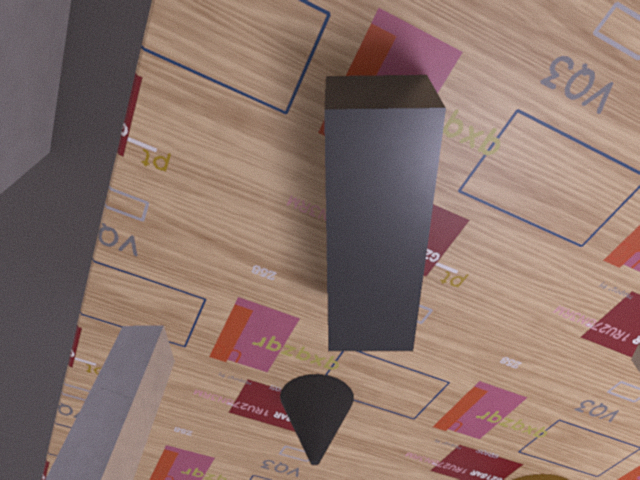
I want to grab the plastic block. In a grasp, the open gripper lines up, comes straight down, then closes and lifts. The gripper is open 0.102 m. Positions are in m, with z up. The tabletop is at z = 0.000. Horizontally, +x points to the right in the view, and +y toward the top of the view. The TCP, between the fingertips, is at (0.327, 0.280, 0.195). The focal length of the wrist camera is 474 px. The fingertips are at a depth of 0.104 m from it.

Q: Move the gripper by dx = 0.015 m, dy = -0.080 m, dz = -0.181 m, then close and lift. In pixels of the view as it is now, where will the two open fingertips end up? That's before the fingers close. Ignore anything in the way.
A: (298, 216) and (461, 213)

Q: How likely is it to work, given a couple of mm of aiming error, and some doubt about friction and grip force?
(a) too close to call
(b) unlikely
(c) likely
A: c

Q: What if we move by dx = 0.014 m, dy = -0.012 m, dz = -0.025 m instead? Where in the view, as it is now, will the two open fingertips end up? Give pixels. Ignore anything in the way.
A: (254, 306) and (626, 303)

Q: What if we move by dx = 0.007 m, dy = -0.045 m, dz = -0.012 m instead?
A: (233, 416) and (582, 416)
